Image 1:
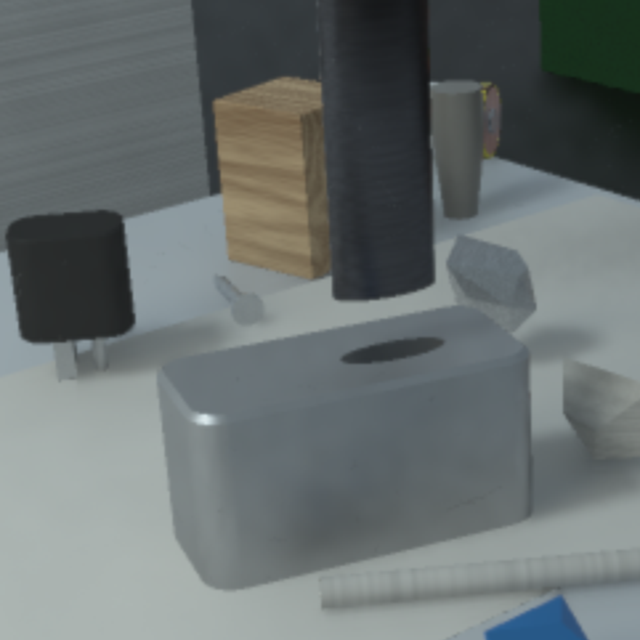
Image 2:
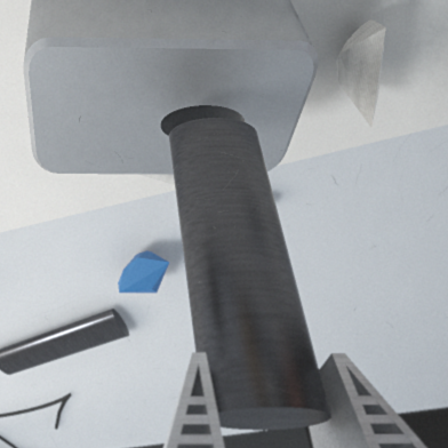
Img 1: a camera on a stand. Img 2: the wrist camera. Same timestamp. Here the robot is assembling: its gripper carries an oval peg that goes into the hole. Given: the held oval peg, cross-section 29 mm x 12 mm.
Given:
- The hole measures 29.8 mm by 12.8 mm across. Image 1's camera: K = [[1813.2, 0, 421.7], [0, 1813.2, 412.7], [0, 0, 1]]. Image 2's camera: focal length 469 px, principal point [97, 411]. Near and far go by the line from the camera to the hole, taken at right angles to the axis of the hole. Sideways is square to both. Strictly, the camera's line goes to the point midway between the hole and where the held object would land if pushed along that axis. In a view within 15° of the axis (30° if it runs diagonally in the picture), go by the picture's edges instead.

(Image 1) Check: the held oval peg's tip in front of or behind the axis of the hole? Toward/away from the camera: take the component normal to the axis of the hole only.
behind
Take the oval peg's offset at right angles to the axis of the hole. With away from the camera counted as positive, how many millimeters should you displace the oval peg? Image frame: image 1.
-4.8 mm
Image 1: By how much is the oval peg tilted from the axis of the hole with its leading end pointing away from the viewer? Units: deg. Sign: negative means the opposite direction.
3
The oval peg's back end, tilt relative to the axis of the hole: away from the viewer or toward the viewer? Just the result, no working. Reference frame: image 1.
toward
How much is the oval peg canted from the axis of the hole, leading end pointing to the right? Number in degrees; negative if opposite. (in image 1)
-1
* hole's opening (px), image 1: [393, 350]
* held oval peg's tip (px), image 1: [384, 289]
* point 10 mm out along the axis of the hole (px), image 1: [391, 315]
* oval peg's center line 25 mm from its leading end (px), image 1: [380, 200]
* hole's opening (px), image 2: [202, 124]
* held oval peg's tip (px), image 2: [213, 136]
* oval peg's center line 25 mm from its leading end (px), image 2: [223, 188]
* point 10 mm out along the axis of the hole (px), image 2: [206, 141]
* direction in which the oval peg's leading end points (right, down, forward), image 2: [-0.01, -0.89, 0.45]
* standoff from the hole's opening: 15.8 mm
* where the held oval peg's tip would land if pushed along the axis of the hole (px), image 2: [206, 109]
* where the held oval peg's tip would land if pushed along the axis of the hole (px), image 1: [387, 343]
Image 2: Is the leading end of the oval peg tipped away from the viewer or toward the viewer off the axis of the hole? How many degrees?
toward, 3°
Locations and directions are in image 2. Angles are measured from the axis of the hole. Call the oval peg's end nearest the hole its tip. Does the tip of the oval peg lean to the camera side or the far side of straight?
It leans to the camera side, by 3°.
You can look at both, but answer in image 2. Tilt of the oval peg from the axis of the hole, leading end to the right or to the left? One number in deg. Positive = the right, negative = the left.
1
